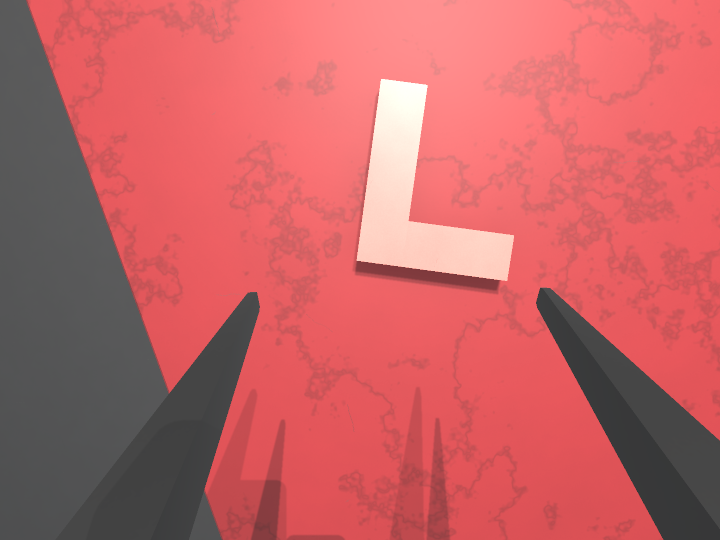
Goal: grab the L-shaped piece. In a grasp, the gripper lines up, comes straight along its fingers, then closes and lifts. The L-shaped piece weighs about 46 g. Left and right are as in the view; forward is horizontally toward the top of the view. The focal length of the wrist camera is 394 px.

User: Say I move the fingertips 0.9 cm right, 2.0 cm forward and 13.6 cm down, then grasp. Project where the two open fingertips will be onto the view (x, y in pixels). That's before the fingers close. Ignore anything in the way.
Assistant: (327, 242) and (460, 240)

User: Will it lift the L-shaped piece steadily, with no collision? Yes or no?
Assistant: No

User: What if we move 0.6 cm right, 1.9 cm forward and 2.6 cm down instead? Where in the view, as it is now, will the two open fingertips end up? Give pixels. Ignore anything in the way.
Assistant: (291, 239) and (524, 236)

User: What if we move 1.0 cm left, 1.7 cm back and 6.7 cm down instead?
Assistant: (275, 316) and (455, 314)
